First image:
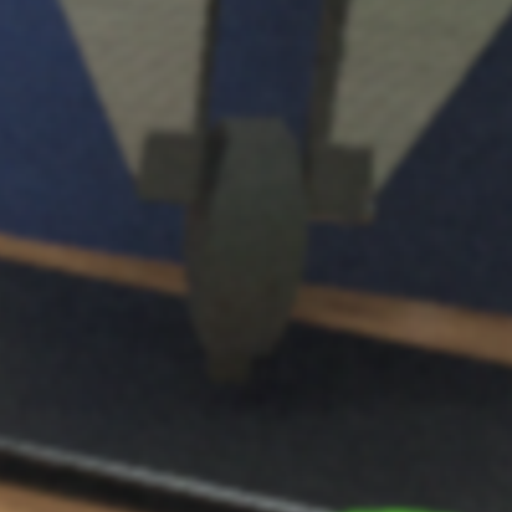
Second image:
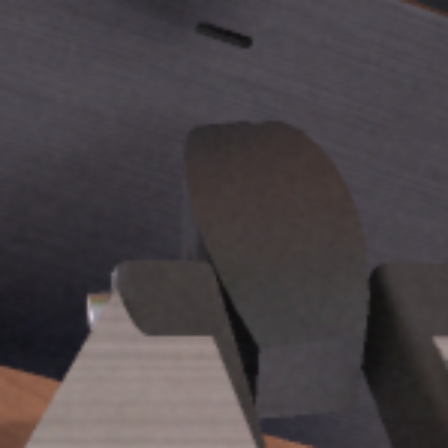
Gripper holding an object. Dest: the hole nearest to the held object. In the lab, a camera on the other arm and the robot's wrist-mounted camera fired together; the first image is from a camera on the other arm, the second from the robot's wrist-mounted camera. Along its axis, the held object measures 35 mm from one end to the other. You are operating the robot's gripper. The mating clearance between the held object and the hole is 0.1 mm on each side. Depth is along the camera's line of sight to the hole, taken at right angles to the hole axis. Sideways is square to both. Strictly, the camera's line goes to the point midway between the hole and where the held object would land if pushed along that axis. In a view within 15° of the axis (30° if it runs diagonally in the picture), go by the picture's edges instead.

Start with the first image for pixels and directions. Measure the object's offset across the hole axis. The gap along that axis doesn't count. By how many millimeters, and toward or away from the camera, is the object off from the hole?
4.9 mm away from the camera.

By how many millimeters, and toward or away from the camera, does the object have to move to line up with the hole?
4.9 mm toward the camera.

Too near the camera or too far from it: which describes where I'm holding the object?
Too far from it.

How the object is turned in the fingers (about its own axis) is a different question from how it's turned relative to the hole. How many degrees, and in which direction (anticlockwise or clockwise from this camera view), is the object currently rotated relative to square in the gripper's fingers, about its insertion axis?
8°, anticlockwise

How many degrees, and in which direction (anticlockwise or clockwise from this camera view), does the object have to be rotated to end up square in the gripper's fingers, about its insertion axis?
8°, clockwise

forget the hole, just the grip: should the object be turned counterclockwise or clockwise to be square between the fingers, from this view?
clockwise

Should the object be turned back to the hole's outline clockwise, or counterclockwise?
clockwise

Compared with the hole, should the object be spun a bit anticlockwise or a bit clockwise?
clockwise

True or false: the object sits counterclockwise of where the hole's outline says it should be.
True.

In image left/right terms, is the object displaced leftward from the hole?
No
